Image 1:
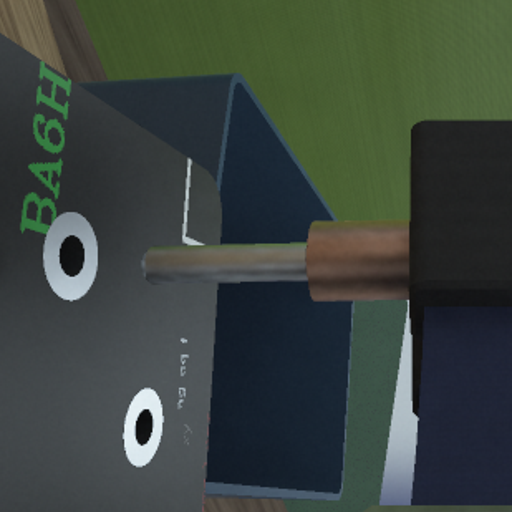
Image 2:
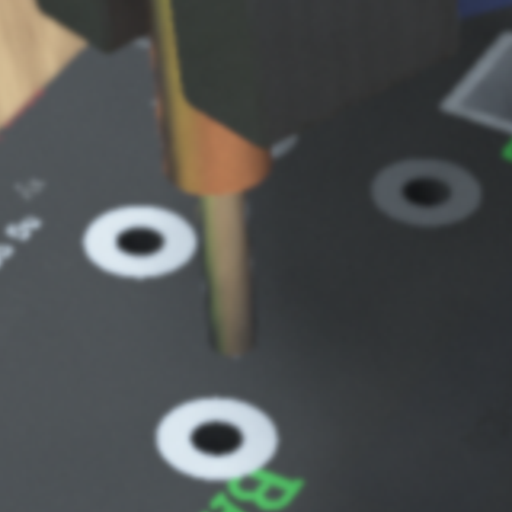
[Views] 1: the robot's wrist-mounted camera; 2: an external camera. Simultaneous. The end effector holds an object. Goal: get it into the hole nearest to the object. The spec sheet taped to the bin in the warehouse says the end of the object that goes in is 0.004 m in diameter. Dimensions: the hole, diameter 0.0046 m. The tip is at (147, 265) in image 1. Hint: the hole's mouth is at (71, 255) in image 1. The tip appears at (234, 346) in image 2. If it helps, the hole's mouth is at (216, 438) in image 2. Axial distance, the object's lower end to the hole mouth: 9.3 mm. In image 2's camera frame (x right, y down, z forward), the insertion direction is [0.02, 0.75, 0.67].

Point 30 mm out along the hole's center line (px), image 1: (338, 249)
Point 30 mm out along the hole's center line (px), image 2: (224, 144)

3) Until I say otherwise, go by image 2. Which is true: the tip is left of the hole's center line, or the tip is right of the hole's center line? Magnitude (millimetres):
1.2 mm right

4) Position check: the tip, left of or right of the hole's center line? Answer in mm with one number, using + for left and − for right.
-1.2

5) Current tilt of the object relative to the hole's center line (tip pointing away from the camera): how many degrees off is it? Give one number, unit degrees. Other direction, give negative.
-2

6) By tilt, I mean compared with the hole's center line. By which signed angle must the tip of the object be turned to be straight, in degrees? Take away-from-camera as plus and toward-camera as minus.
+2°

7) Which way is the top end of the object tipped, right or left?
It's tipped left.

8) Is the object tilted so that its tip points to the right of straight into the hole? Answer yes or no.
yes
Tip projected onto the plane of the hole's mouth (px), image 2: (231, 431)
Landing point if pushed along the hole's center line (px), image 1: (67, 267)
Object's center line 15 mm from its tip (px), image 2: (220, 194)

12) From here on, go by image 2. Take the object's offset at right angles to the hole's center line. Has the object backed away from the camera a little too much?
Yes

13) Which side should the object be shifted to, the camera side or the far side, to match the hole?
The camera side, 0.9 mm.
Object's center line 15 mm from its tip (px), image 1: (286, 262)
